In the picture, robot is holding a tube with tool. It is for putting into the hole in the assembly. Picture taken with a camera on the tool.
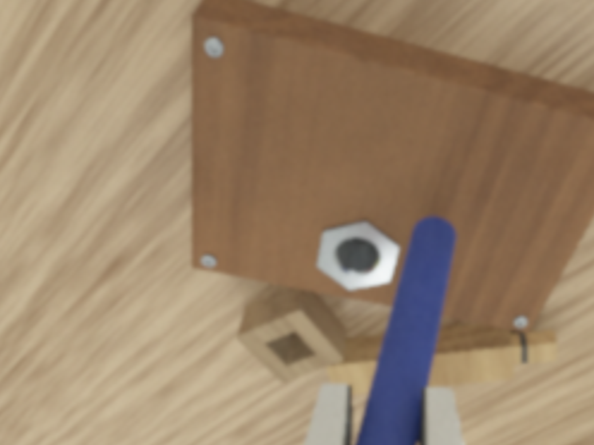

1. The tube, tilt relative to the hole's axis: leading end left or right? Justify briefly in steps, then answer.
Leading end at (434, 235)
50 mm back along its center line: (405, 361)
If it were straight, that would be at (439, 364)
The difference has a component of 33.9 px left
At about 4.32 px/mm, that's 33.9 / 4.32 = 7.8 mm
Its rear end leans asin(7.8 / 50) = 9° that way, so its leading end points right
Answer: right
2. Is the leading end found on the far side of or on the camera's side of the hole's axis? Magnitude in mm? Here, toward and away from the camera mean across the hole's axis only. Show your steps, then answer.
Leading end at (434, 235), hole at (357, 257)
Gap along the axis ≈ 6.6 mm
Pushed straight in, it lands at (433, 222)
Its miss has a component of 38.1 px towards the camera
Scale that way ≈ 2.75 px/mm
Offset = 38.1 / 2.75 = 13.9 mm
Answer: 13.9 mm to the camera's side
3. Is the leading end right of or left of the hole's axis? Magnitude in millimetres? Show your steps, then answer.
Leading end at (434, 235), hole at (357, 257)
Gap along the axis ≈ 6.6 mm
Pushed straight in, it lands at (433, 222)
Its miss has a component of 75.2 px right
Scale that way ≈ 3.34 px/mm
Offset = 75.2 / 3.34 = 22.5 mm
Answer: 22.5 mm right
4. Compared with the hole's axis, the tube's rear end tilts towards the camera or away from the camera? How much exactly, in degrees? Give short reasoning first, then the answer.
If it were straight, the tube would be seen about 36° from end-on
It's seen about 36° from end-on
Its rear end leans 36 - 36 = 0°
Answer: 0°
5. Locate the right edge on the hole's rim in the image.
(378, 258)
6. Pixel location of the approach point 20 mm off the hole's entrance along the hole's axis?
(353, 300)
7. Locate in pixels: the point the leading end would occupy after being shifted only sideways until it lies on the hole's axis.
(355, 270)
